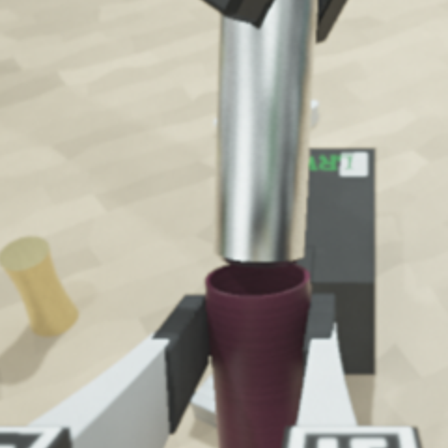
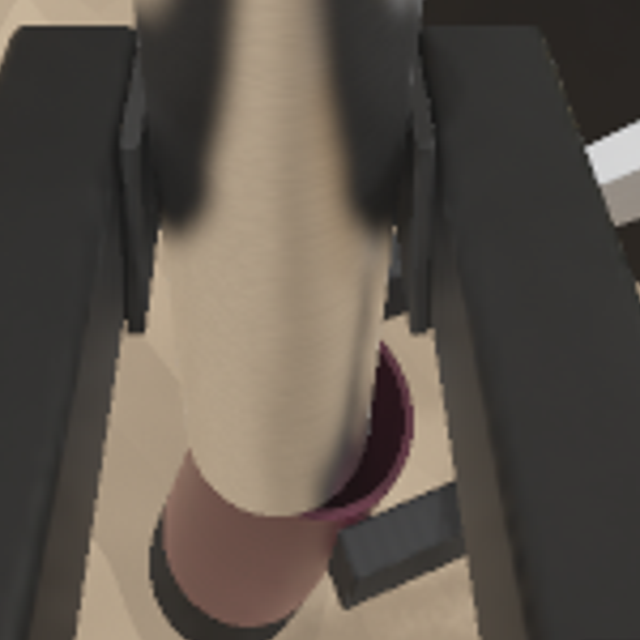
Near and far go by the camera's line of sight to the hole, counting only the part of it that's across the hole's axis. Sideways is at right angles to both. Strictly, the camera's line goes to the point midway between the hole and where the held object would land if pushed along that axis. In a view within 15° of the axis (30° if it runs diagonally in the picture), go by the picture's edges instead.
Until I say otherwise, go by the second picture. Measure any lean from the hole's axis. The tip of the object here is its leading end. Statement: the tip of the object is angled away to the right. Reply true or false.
true
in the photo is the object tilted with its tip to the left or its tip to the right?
right
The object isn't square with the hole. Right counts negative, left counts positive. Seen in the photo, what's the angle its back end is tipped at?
9.3°
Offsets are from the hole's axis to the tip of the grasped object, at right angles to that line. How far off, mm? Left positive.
3.5 mm
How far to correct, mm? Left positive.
-3.5 mm
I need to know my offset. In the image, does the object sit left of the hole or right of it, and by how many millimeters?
Left of it, 3.5 mm
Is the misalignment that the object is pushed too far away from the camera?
No
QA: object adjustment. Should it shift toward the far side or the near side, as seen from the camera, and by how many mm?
Far side, 5.1 mm
